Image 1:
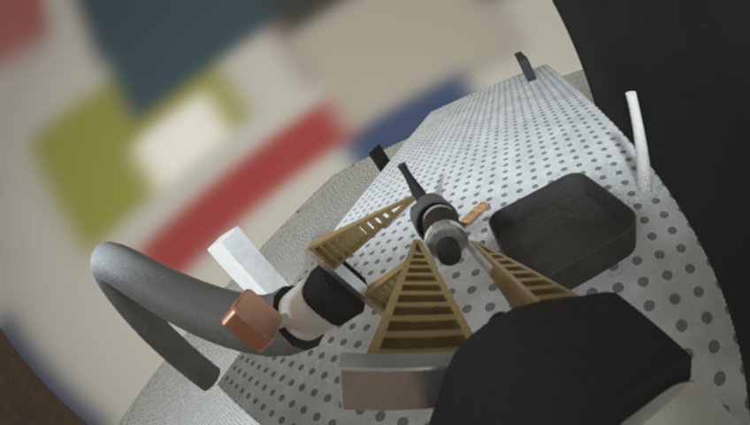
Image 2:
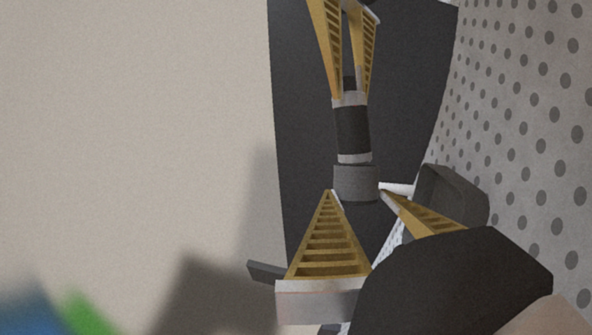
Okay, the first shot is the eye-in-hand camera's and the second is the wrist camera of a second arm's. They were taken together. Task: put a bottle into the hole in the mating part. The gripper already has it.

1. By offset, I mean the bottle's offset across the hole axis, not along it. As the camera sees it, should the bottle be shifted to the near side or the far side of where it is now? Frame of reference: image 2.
the near side
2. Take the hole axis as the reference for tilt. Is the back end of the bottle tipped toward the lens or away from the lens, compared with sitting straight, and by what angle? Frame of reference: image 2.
Toward the lens, 8°
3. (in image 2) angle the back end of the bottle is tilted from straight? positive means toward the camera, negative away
+8°
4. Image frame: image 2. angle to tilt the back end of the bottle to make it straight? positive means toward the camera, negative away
-8°
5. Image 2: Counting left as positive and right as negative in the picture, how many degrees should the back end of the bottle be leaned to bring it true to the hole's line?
-5°
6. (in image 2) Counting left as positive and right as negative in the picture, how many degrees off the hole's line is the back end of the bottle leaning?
5°
